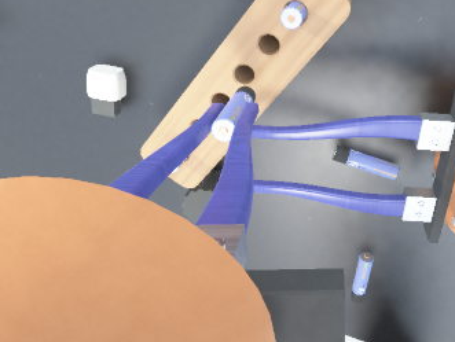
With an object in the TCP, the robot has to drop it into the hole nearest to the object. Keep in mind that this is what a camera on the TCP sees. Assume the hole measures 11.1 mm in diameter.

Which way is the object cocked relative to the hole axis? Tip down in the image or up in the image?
down

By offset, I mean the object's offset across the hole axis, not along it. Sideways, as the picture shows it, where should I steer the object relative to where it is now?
Further left

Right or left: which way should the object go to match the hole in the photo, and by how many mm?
Left, 3.8 mm

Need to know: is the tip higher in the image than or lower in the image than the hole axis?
lower

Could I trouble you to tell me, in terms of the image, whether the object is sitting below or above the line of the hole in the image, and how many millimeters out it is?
Below, 6.7 mm

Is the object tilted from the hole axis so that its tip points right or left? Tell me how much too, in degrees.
left, 3.7°

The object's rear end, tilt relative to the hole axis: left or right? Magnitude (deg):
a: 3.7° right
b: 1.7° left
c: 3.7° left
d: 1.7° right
a
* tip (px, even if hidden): (245, 95)
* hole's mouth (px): (243, 75)
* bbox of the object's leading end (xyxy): [236, 86, 255, 104]
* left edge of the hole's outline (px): (233, 75)
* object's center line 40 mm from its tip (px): (226, 126)
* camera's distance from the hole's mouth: 21.0 cm
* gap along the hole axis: 12.5 mm
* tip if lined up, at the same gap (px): (237, 83)
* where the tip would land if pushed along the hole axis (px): (251, 87)
